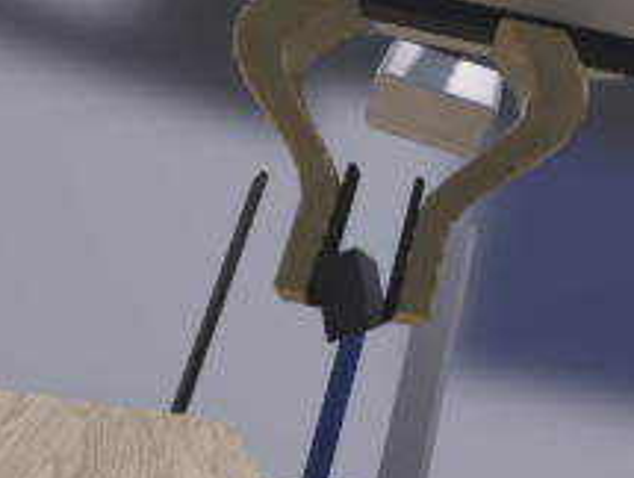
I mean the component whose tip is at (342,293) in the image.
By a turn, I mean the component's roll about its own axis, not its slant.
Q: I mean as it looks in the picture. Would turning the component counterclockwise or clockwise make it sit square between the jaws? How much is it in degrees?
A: clockwise, 27°
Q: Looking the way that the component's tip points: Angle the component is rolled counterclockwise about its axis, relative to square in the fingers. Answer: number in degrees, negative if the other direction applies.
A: -27
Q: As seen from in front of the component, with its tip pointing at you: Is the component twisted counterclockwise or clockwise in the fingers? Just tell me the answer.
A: counterclockwise
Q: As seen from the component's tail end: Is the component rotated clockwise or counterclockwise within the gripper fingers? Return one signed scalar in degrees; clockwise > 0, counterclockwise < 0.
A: +27
